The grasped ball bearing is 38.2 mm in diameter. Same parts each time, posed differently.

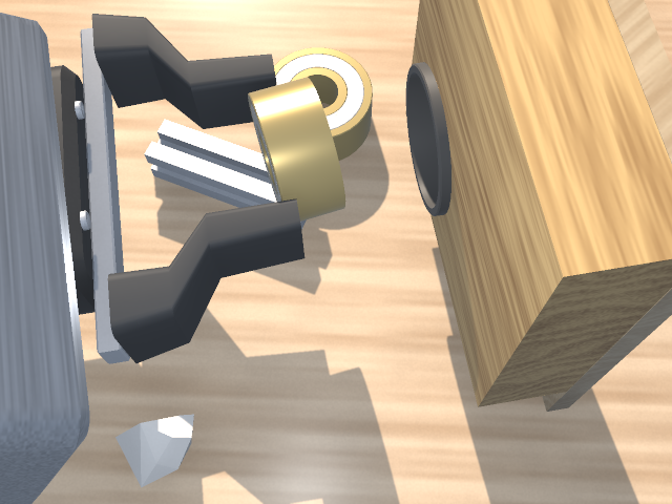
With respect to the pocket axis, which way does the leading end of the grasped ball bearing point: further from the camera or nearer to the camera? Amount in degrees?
3° further
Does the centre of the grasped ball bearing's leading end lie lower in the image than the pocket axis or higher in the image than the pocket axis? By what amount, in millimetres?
3.4 mm higher
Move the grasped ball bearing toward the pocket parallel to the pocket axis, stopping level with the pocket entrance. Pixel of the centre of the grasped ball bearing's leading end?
(420, 129)
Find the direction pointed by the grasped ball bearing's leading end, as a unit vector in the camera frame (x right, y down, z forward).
[0.95, -0.29, 0.10]

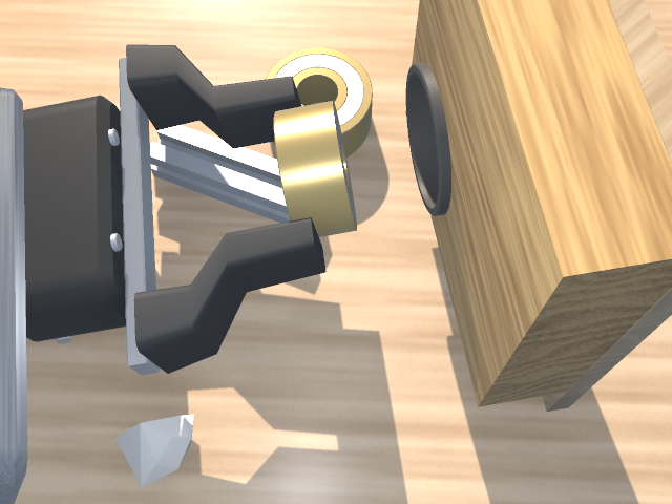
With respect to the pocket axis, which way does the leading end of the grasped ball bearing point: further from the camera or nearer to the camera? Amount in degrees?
7° nearer
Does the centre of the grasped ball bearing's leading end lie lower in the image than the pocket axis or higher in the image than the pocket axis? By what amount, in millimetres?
3.7 mm lower
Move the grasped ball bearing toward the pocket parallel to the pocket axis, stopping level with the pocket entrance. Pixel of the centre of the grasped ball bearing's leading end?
(420, 154)
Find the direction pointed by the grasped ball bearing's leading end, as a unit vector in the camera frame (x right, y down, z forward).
[0.98, -0.17, -0.07]

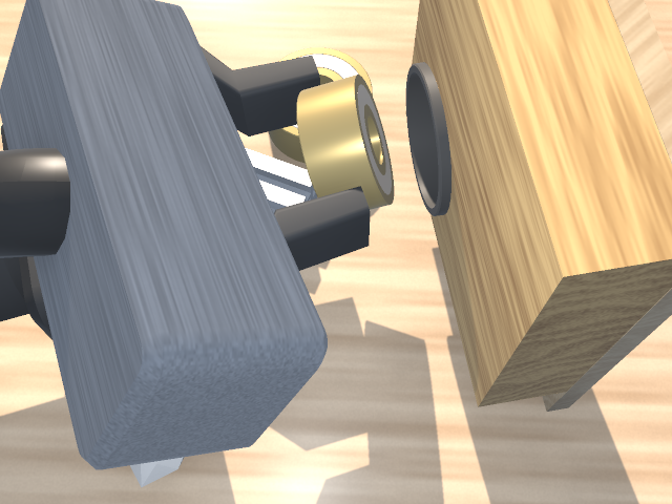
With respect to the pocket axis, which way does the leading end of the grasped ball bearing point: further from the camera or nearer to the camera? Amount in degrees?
17° nearer
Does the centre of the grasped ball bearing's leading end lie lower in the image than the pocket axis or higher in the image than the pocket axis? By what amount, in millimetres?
2.4 mm higher
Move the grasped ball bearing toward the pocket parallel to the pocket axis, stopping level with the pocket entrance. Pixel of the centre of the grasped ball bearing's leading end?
(418, 133)
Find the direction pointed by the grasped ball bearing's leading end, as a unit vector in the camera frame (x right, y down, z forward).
[0.94, -0.22, -0.25]

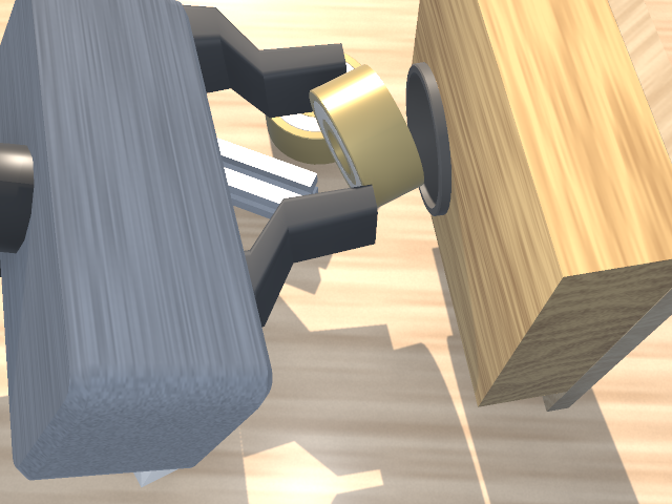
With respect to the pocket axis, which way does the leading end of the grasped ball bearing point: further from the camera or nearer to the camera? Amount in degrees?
3° further
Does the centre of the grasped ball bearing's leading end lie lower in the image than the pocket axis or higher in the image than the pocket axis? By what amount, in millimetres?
5.5 mm higher
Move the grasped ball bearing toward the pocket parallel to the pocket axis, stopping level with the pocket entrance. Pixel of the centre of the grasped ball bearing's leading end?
(417, 122)
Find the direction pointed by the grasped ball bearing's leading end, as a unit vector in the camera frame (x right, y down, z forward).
[0.89, -0.45, 0.06]

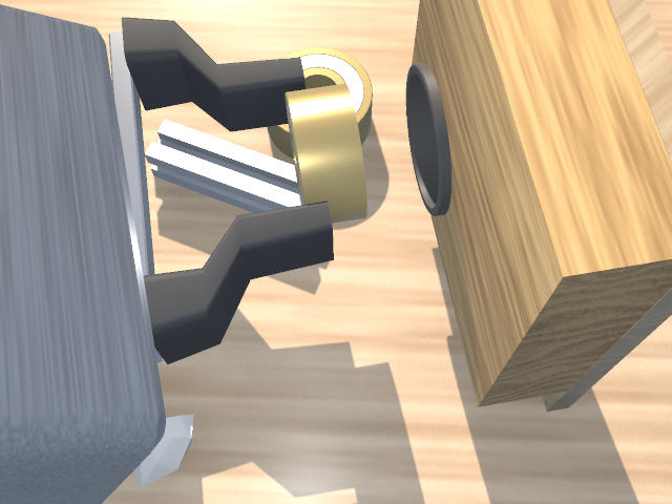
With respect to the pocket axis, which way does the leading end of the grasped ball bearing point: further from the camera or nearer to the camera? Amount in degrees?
0°
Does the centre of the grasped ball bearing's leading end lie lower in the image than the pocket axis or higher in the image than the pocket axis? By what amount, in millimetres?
0.0 mm
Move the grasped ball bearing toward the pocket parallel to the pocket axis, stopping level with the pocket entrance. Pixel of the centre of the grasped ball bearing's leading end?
(421, 141)
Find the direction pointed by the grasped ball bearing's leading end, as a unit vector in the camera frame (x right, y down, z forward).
[0.99, -0.16, 0.06]

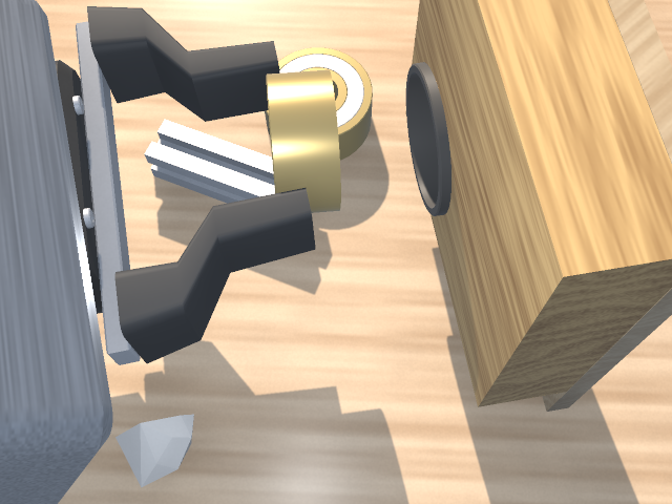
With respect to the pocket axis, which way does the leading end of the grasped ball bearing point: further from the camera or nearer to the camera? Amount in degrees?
1° nearer
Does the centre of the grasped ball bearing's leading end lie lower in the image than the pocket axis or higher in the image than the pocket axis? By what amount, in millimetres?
3.7 mm higher
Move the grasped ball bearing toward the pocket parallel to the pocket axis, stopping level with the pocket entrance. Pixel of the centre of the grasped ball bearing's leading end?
(424, 127)
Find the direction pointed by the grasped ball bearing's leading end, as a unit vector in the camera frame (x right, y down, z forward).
[1.00, -0.08, 0.05]

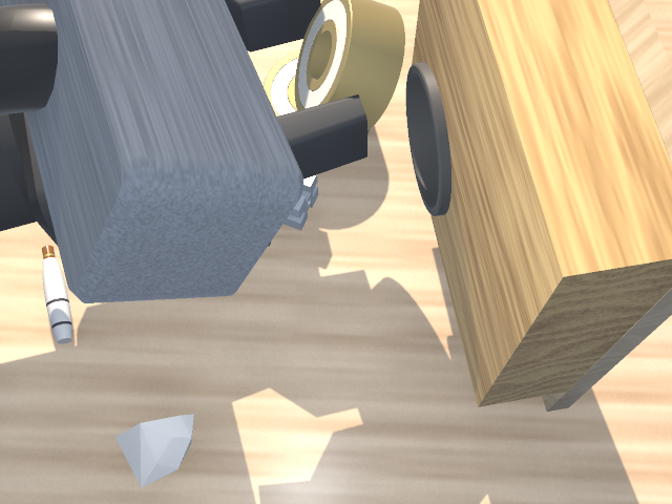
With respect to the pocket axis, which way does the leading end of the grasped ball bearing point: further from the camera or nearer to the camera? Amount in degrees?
19° further
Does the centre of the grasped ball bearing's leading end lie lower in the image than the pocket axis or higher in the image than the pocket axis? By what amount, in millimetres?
22.2 mm higher
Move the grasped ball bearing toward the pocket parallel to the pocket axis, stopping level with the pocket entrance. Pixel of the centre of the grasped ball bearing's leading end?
(402, 66)
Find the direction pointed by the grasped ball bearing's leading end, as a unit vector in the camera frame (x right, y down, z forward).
[0.89, 0.16, 0.42]

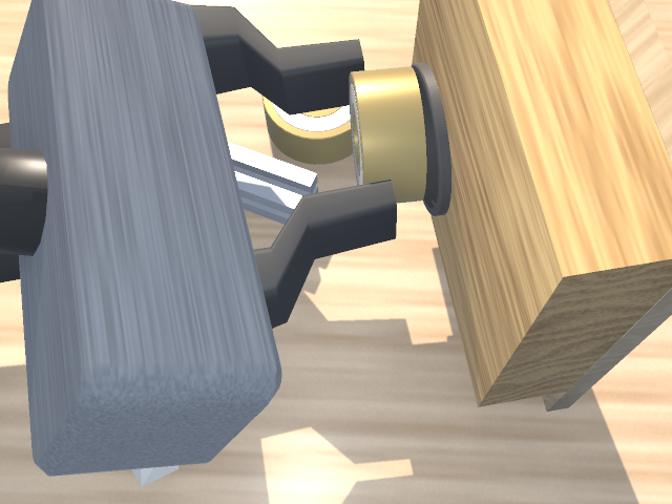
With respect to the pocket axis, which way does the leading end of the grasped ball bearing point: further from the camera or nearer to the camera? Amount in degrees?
2° nearer
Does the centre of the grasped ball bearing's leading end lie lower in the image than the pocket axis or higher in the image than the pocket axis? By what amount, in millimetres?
2.2 mm higher
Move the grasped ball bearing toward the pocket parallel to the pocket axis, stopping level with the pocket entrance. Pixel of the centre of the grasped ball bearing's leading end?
(419, 133)
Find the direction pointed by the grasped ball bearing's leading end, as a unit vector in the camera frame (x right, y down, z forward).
[0.99, -0.10, 0.03]
